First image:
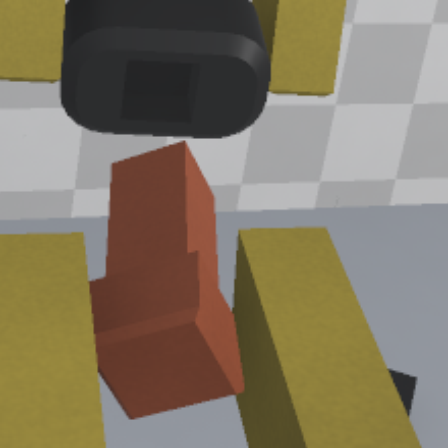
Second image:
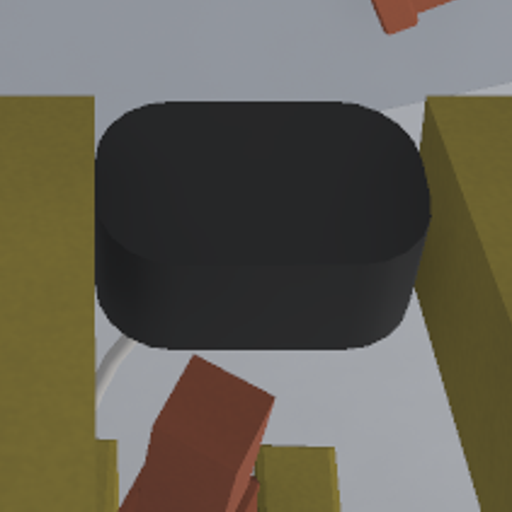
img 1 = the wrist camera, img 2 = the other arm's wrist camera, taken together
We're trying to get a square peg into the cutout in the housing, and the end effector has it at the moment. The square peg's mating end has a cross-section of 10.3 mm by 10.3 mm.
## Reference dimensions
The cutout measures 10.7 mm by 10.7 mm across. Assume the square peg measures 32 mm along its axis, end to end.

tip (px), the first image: (163, 179)
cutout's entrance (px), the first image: (160, 91)
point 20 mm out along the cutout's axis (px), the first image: (170, 179)
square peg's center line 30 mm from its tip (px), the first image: (163, 358)
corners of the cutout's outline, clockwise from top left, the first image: (127, 59), (201, 63), (191, 122), (120, 119)
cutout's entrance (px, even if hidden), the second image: (239, 280)
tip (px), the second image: (214, 411)
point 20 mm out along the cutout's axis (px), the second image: (227, 387)
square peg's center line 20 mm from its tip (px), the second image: (193, 494)
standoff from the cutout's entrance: 22 mm
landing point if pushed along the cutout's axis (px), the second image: (227, 294)
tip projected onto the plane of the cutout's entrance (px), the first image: (152, 82)
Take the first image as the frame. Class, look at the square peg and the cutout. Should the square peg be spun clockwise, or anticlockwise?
clockwise
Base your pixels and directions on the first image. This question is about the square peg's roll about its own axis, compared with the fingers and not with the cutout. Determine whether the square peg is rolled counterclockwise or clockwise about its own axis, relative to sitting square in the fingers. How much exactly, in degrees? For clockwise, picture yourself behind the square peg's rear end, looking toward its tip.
counterclockwise, 26°
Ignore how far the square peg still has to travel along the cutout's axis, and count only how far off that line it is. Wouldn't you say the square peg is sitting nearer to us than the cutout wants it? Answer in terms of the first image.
Yes
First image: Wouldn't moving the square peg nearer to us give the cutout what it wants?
No
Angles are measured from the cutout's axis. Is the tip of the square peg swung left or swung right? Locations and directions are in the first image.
It's swung right.
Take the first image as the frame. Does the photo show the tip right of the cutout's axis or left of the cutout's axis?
left
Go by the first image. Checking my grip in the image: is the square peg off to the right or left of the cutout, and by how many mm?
Left, 1 mm
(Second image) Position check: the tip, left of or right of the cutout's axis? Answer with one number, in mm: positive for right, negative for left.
-1
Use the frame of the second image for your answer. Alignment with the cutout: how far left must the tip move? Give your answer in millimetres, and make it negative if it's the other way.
-1
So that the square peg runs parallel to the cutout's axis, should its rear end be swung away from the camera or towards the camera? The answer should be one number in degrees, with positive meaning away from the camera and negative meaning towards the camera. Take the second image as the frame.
-1
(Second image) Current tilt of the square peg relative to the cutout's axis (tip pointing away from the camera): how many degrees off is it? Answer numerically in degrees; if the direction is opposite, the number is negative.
-1
